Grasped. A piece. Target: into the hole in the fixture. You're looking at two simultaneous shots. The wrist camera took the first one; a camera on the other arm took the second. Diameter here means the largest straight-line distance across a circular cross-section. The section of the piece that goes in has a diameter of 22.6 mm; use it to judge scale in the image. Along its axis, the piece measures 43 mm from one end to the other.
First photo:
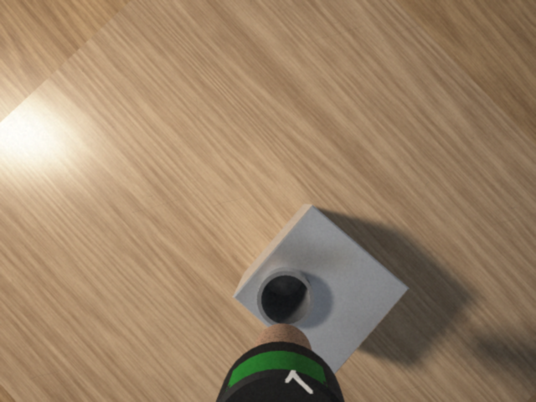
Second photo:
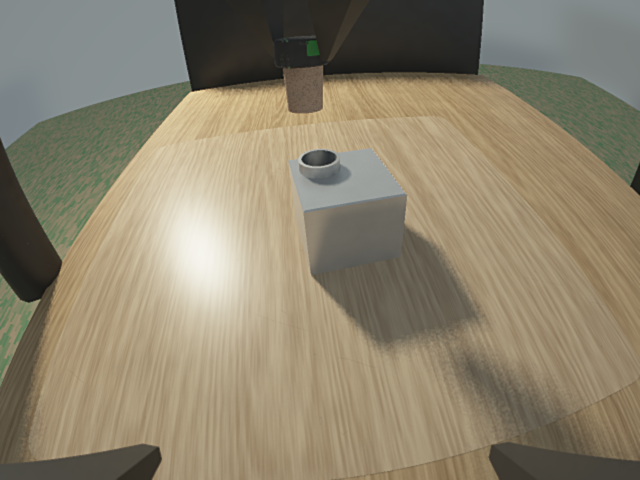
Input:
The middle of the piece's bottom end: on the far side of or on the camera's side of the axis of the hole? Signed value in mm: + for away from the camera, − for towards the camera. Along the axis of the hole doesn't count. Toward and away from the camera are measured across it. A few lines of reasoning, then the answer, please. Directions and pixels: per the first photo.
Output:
The first photo: leading end at [282, 353], hole at [285, 299]
The second photo: leading end at [305, 108], hole at [318, 157]
Let g be the gap along the axis, d the offset away from the first photo's camera, and s the offset to the right in the first photo
s ≈ -2.3 mm
In the first photo it looks 17.9 mm out along the axis: 0.32 g + 0.95 d + 0.02 s = 17.9
In the second photo it looks 30.4 mm out along the axis: 0.89 g - 0.37 d - 0.28 s = 30.4
Solving: g = 36.2 mm, d = 6.7 mm
=> 6.7
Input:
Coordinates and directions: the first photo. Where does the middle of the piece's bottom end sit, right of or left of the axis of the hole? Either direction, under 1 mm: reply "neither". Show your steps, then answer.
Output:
Leading end at [282, 353], hole at [285, 299]
Gap along the axis ≈ 36.3 mm
Pushed straight in, it lands at [281, 313]
Its miss has a component of 4.7 px left
Scale that way ≈ 2.09 px/mm
Offset = 4.7 / 2.09 = 2.2 mm
=> Left
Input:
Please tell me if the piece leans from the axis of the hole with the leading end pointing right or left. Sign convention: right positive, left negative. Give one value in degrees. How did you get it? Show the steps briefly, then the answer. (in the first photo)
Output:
Leading end at [282, 353]
20 mm back along its center line: [281, 386]
If it were straight, that would be at [283, 391]
The difference has a component of 1.7 px left
At about 3.52 px/mm, that's 1.7 / 3.52 = 0.5 mm
Its rear end leans asin(0.5 / 20) = 1° that way, so its leading end points right
=> 1
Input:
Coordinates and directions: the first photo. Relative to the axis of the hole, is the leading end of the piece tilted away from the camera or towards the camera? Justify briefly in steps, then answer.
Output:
Leading end at [282, 353]
20 mm back along its center line: [281, 386]
If it were straight, that would be at [283, 391]
The difference has a component of 4.8 px towards the camera
At about 3.56 px/mm, that's 4.8 / 3.56 = 1.3 mm
Its rear end leans asin(1.3 / 20) = 4° that way, so its leading end points away from the camera
=> Away
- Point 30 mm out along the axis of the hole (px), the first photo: [287, 327]
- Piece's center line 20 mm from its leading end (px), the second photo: [303, 76]
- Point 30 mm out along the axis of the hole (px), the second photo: [315, 115]
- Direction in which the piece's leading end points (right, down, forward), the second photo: [0.05, 0.80, 0.60]
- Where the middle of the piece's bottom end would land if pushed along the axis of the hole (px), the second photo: [310, 161]
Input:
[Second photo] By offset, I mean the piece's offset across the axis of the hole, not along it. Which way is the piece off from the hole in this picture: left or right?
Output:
left
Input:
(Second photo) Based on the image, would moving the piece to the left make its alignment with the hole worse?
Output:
Yes
